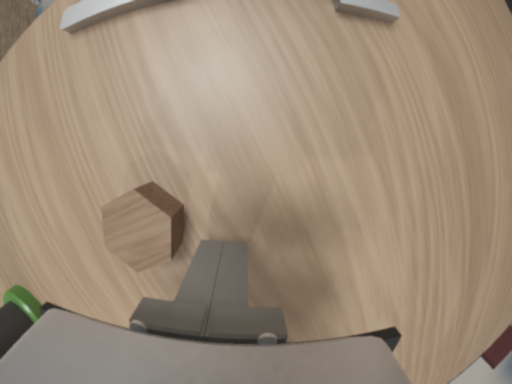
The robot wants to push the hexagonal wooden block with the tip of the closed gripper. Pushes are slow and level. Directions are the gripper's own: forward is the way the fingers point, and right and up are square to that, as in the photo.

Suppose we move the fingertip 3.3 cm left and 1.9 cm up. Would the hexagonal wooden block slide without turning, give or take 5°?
No

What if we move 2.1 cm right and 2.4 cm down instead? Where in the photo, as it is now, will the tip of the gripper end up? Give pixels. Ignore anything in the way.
(258, 287)

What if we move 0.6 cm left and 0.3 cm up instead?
(214, 245)

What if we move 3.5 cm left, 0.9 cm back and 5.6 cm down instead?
(172, 326)
